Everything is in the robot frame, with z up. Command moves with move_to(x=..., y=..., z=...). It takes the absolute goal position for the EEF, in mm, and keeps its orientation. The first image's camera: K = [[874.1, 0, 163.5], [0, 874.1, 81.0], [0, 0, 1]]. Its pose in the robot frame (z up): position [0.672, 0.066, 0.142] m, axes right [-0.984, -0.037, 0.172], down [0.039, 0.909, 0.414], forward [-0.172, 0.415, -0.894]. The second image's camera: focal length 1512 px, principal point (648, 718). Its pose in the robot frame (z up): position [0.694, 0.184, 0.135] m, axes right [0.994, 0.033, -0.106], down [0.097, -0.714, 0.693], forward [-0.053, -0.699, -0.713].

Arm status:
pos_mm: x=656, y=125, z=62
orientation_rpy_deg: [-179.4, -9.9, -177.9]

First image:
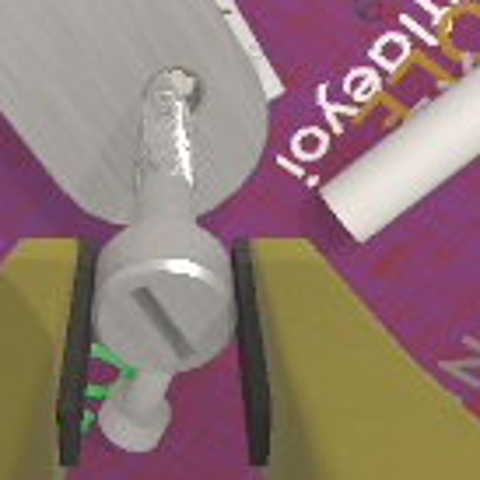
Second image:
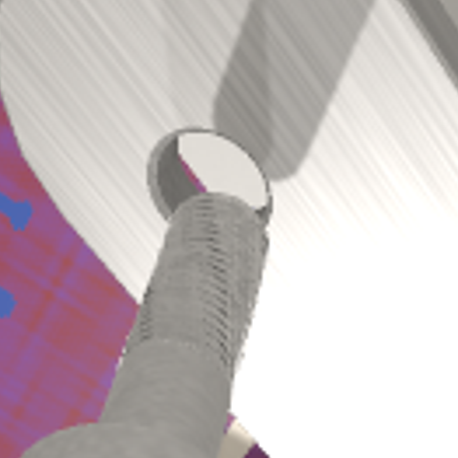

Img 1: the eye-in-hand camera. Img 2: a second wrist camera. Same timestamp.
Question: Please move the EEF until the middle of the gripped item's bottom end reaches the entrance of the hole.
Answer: move_to(x=653, y=126, z=56)
